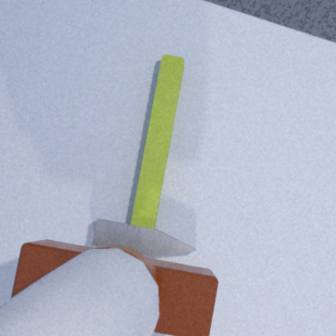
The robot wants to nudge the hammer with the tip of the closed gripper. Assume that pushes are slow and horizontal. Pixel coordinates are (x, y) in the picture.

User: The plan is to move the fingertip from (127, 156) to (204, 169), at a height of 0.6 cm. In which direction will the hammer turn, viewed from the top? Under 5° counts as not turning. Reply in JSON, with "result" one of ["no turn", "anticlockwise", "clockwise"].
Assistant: {"result": "clockwise"}
